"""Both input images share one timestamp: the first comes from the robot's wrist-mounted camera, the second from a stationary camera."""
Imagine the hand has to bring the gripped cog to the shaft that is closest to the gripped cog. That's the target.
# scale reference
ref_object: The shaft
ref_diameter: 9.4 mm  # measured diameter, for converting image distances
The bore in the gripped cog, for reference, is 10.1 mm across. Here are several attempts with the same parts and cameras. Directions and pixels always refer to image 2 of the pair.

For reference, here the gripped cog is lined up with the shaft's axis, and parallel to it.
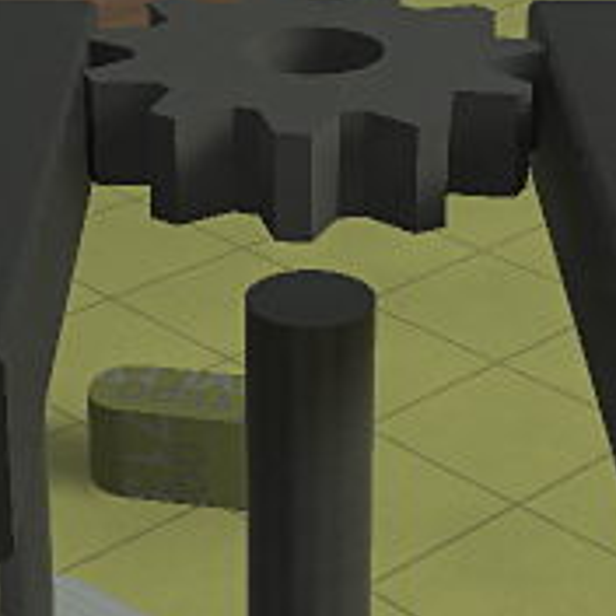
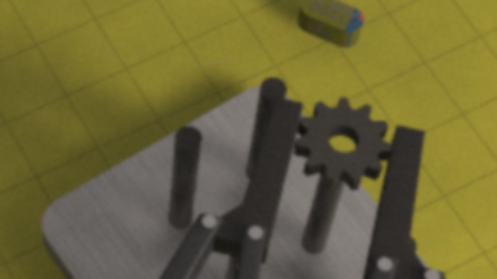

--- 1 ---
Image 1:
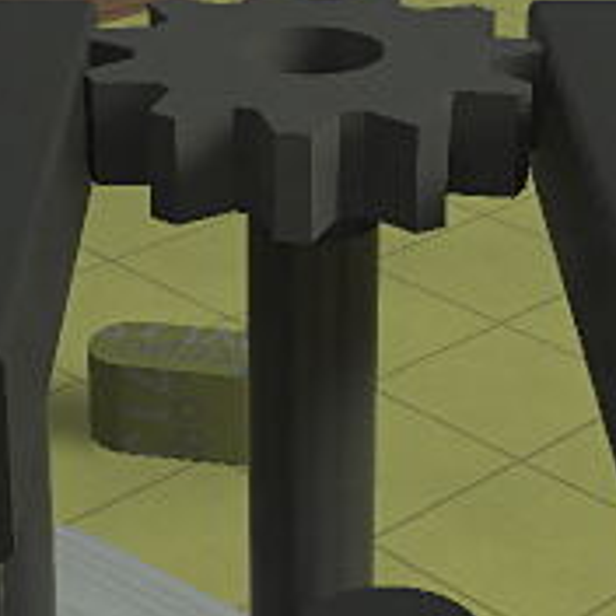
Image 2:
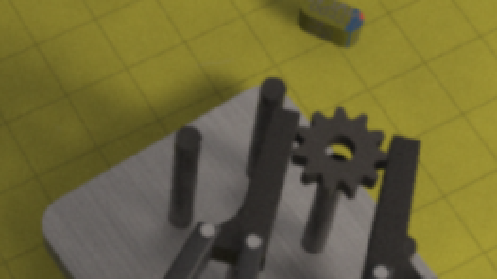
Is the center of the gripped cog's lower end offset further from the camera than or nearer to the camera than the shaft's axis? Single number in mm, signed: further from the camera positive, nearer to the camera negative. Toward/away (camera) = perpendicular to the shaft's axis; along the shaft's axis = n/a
0

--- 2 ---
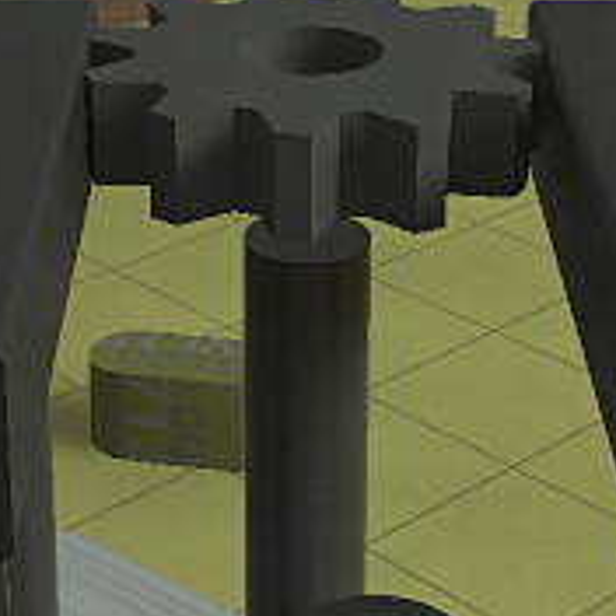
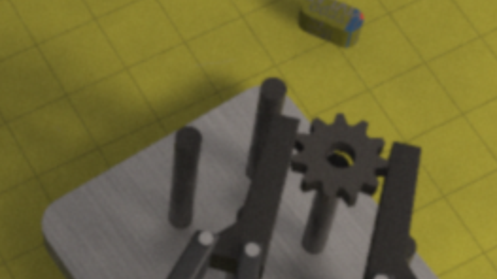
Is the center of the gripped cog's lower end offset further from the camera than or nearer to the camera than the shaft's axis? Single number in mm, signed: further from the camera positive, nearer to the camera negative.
-5
